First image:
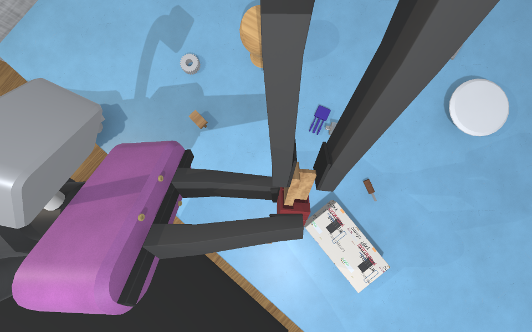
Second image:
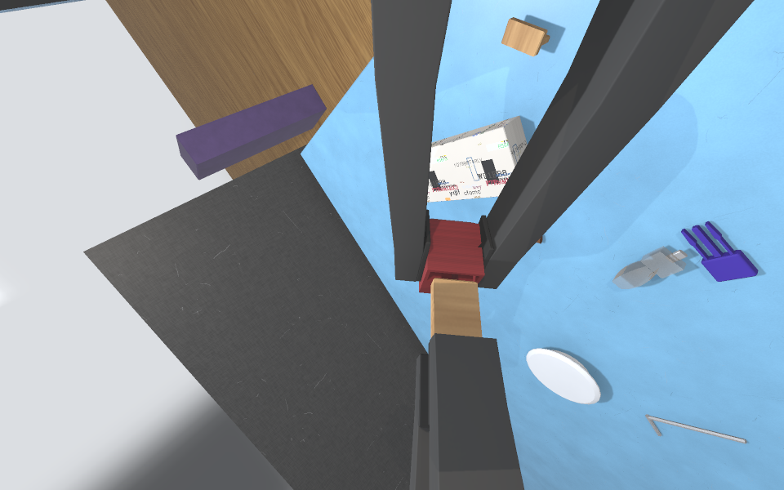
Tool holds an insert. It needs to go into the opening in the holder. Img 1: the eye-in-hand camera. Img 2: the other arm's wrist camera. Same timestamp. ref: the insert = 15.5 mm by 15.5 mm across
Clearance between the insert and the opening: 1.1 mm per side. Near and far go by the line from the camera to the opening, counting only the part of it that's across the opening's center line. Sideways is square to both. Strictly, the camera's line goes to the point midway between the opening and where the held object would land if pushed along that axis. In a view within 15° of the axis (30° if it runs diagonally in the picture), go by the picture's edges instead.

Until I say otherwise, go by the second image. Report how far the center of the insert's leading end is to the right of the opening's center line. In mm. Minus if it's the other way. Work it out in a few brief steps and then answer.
Tip at (450, 287), opening at (449, 284)
Gap along the axis ≈ 1.5 mm
Pushed straight in, it lands at (450, 284)
Its miss has a component of 0.8 px to the right
Scale that way ≈ 2.7 px/mm
Offset = 0.8 / 2.7 = 0.3 mm
So: +0.3

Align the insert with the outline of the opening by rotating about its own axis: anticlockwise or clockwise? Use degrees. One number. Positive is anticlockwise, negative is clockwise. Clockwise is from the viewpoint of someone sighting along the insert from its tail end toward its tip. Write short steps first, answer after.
Across its tip, its midline runs from (431, 286) to (468, 289)
Matched to the opening, that would run from (431, 286) to (468, 289)
So it's rolled about 0°
So: 0

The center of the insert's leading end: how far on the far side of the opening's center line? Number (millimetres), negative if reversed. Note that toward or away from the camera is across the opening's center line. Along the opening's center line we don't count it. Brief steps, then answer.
The second image: tip at (450, 287), opening at (449, 284)
The first image: tip at (294, 196), opening at (295, 198)
Let g be the gap along the axis, d the offset away from the second image's camera, and s the offset to the right in the second image
s ≈ 0.3 mm
In the second image it looks 1.2 mm out along the axis: 0.91 g + 0.42 d = 1.2
In the first image it looks -0.4 mm across the axis (right is positive): 0.84 d - 0.54 s = -0.4
Solving: g = 1.4 mm, d = -0.3 mm
So: -0.3
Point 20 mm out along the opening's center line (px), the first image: (301, 180)
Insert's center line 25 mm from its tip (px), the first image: (302, 174)
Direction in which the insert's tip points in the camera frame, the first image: [-0.08, 0.66, 0.75]
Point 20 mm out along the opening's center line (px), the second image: (451, 337)
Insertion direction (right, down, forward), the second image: [0.07, -0.85, 0.53]
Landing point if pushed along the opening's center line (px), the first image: (294, 198)
